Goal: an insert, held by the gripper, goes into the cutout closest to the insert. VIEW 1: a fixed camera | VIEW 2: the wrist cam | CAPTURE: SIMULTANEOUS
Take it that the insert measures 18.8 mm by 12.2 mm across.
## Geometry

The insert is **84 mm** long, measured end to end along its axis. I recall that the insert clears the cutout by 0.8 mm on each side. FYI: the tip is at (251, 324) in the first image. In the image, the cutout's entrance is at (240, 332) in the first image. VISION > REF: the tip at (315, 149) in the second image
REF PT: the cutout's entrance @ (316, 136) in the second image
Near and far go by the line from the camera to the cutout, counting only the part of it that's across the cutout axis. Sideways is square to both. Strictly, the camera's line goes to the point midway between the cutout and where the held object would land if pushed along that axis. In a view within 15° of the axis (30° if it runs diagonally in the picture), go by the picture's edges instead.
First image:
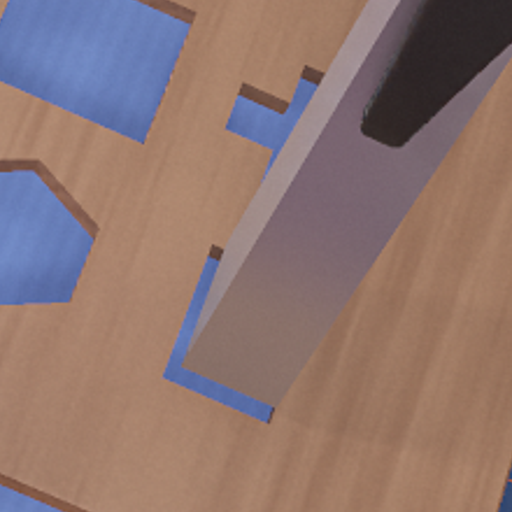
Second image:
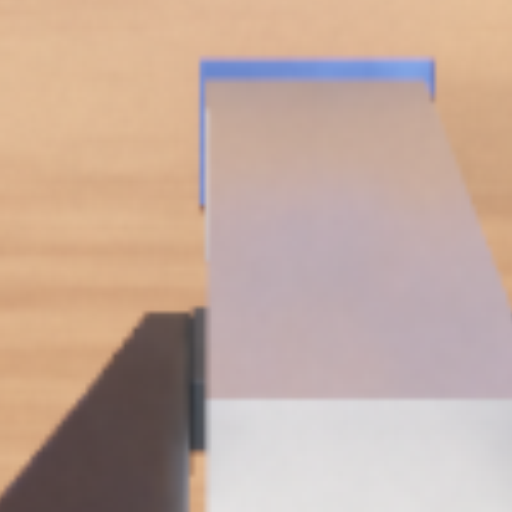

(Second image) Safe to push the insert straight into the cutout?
Yes. It's lined up and straight, so guide it straight in.
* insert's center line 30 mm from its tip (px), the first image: (333, 193)
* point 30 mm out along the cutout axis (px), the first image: (321, 203)
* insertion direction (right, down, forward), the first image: [-0.27, 0.47, 0.84]
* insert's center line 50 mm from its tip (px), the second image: (344, 323)
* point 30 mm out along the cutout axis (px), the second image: (333, 227)
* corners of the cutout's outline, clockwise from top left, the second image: (199, 58), (435, 58), (432, 213), (199, 213)
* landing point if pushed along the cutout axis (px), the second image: (313, 142)
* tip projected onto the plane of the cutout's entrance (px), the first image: (243, 336)
